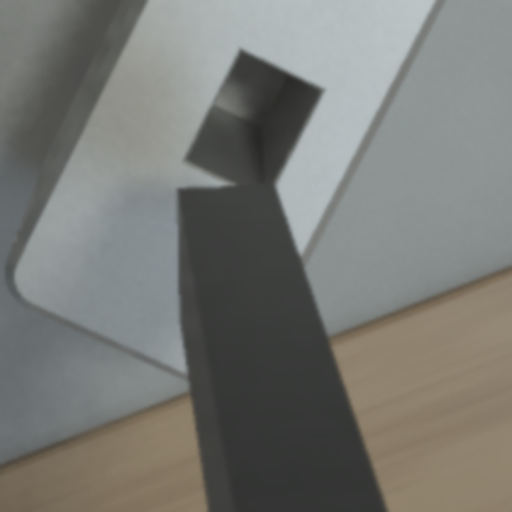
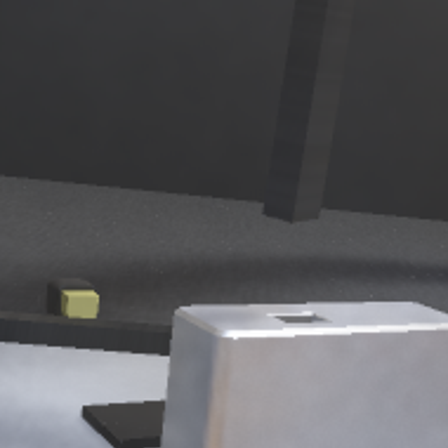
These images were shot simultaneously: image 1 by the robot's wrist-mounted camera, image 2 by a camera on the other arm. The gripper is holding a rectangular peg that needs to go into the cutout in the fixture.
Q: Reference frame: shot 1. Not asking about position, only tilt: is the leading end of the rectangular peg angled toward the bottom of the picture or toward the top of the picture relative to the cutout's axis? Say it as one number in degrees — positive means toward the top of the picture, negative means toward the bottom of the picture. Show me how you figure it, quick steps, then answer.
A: Leading end at (226,250)
50 mm back along its center line: (281,483)
If it were straight, that would be at (224,459)
The difference has a component of 26.4 px toward the bottom of the picture
At about 13.0 px/mm, that's 26.4 / 13.0 = 2.0 mm
Its rear end leans asin(2.0 / 50) = 2° that way, so its leading end points toward the top of the picture
Final answer: +2
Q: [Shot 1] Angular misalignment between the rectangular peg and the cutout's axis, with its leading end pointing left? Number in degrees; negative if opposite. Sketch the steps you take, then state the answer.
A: Leading end at (226,250)
50 mm back along its center line: (281,483)
If it were straight, that would be at (224,459)
The difference has a component of 56.8 px right
At about 13.96 px/mm, that's 56.8 / 13.96 = 4.1 mm
Its rear end leans asin(4.1 / 50) = 5° that way, so its leading end points left
Final answer: +5
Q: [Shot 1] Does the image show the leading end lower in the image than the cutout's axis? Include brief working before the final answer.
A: Leading end at (226,250), cutout at (253,126)
Gap along the axis ≈ 27.5 mm
Pushed straight in, it lands at (227,176)
Its miss has a component of 50.3 px toward the bottom of the picture
Scale that way ≈ 8.7 px/mm
Offset = 50.3 / 8.7 = 5.8 mm
Final answer: Yes
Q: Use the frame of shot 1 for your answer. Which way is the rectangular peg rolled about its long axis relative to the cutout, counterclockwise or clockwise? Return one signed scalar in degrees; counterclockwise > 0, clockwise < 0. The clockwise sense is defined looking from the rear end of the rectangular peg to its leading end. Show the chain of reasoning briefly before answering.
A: Across its leading end, its midline runs from (177,252) to (275,248)
Matched to the cutout, that would run from (182,231) to (270,269)
So it's rolled about 27° counterclockwise
Final answer: +27
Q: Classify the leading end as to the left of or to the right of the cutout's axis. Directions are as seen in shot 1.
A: Left
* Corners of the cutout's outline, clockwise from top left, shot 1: (241,51), (322,90), (265,199), (185,161)
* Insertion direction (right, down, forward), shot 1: [-0.05, -0.22, 0.97]
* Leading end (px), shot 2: (290,217)
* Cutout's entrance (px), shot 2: (300,317)
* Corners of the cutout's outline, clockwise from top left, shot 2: (269,314), (312,313), (331,321), (287,322)
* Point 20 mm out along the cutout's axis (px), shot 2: (308,245)
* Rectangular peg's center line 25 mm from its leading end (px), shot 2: (305,125)
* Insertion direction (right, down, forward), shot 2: [-0.12, 0.99, 0.10]
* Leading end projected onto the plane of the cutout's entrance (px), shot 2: (279,318)
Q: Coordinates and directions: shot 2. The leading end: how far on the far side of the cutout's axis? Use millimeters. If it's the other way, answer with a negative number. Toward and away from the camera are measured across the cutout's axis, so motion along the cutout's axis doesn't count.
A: -3.4
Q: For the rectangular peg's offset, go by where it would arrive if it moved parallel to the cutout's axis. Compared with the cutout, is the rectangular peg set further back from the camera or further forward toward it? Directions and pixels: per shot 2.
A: Further forward
